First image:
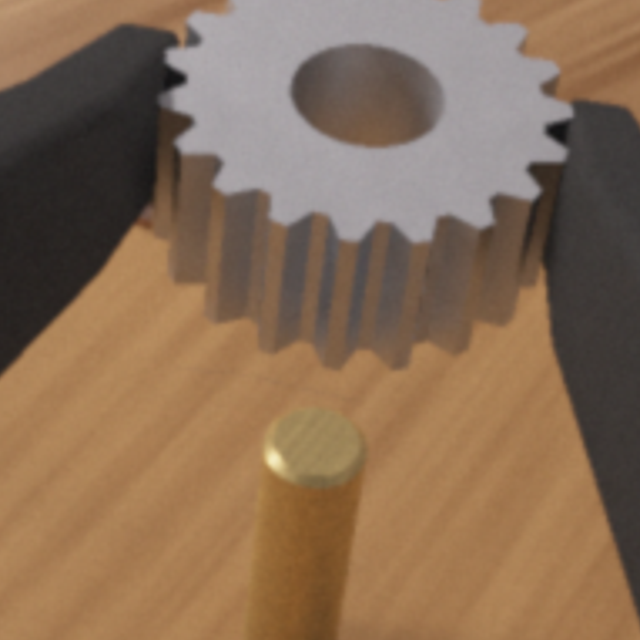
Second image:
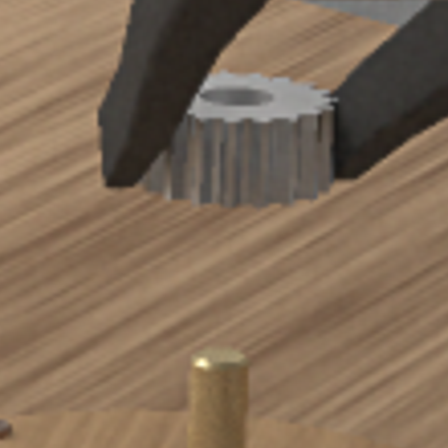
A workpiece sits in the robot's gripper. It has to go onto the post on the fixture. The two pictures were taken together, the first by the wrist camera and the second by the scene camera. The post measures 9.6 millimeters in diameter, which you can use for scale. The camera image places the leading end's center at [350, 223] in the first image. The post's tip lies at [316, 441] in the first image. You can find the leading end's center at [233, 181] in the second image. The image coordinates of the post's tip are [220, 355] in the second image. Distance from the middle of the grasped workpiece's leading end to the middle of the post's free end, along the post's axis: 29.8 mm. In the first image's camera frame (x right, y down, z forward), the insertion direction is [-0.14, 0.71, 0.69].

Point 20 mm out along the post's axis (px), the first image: [337, 290]
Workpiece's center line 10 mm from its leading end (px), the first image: [363, 131]
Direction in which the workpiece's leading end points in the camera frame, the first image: [-0.14, 0.71, 0.69]
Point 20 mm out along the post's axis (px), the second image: [225, 237]
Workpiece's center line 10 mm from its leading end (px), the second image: [235, 120]
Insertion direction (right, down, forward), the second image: [-0.02, 0.93, 0.36]
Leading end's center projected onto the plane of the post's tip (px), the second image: [225, 359]
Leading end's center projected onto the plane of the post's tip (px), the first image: [318, 457]

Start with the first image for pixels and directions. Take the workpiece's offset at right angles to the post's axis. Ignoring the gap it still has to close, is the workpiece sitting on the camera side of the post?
Yes

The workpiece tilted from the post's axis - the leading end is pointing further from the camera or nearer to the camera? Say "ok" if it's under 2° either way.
ok
